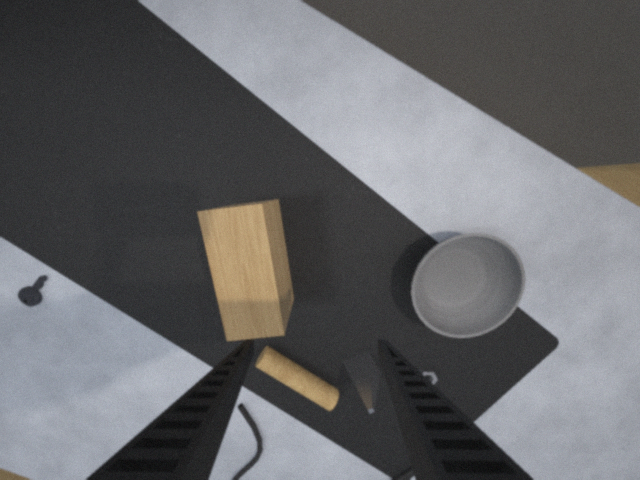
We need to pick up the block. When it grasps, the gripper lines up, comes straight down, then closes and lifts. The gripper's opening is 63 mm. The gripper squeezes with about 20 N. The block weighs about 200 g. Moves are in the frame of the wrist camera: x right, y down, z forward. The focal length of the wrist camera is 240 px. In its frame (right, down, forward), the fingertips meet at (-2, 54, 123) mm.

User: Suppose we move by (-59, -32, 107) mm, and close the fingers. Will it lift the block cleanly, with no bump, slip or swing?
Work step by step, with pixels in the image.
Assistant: Open fingertips: (223, 262) and (289, 262)
Their height above the table: 21 mm
Way in: clear.
The fingers overlap it by 45 mm from their tips.
Width at the pads: 49 mm
Once gripped, the pads press on it about 5° from head-on.
Weight: about 200 g
Center of mass: (255, 263), 3 mm horizontally from the middle of where it's gripped
The pads can hold that.
Answer: Yes.
